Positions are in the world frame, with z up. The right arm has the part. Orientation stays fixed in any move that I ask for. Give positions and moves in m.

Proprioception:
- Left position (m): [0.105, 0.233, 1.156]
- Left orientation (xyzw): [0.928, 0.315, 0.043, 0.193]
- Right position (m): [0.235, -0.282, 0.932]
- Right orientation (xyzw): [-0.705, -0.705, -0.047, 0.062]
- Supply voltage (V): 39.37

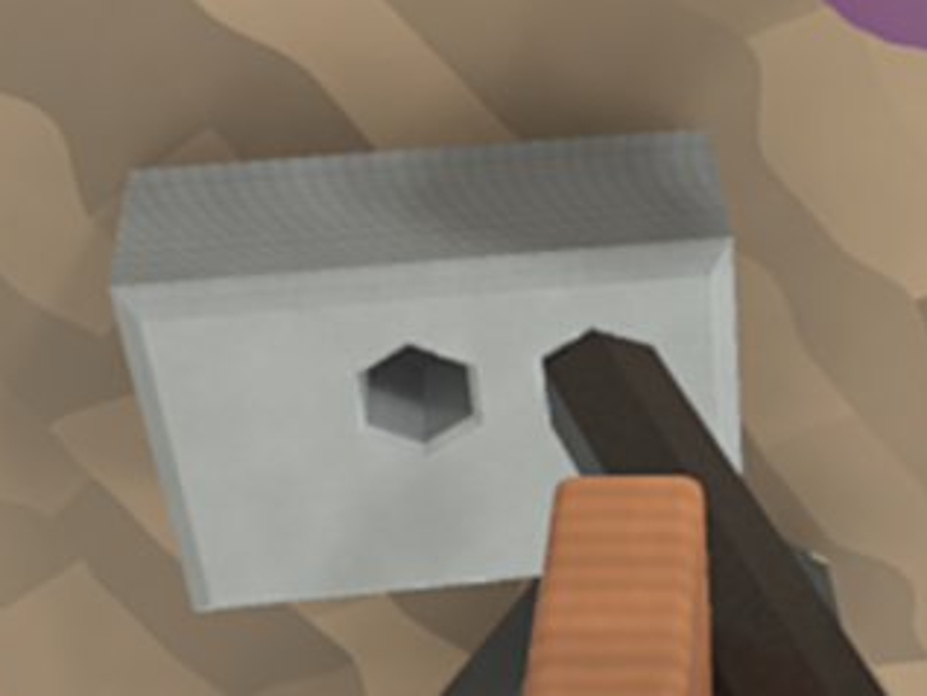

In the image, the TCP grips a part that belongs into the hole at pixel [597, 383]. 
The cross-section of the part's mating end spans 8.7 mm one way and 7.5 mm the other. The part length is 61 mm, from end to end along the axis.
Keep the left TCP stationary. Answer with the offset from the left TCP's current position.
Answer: [0.000, 0.000, 0.000]
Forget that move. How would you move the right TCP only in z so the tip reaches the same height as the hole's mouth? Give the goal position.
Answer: [0.235, -0.282, 0.917]
